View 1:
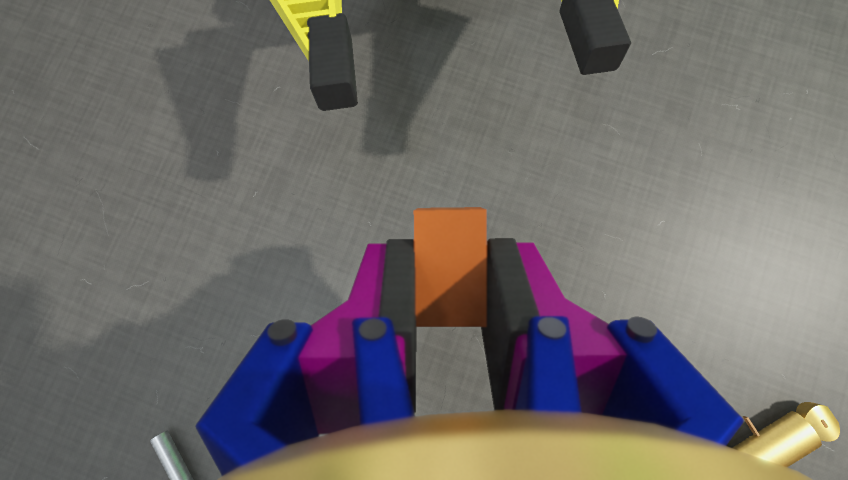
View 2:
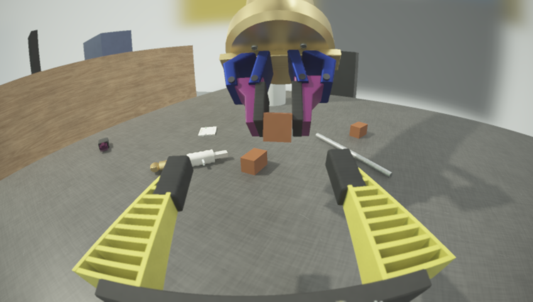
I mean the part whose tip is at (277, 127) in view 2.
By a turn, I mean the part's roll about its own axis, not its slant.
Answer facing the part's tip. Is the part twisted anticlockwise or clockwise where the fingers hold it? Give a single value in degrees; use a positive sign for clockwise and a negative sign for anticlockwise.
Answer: 3
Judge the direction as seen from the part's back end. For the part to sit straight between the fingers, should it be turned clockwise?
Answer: Yes
